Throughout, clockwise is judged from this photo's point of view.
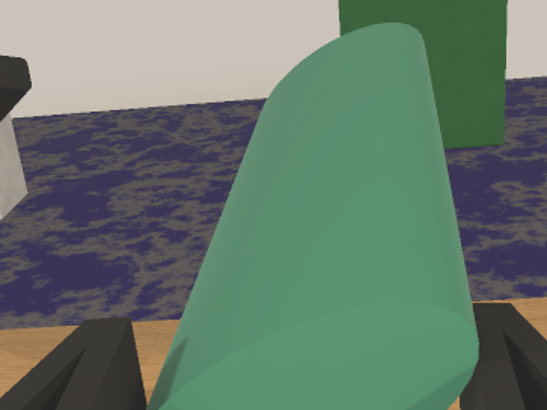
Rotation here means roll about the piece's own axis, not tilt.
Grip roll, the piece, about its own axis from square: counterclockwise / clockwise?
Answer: Counterclockwise
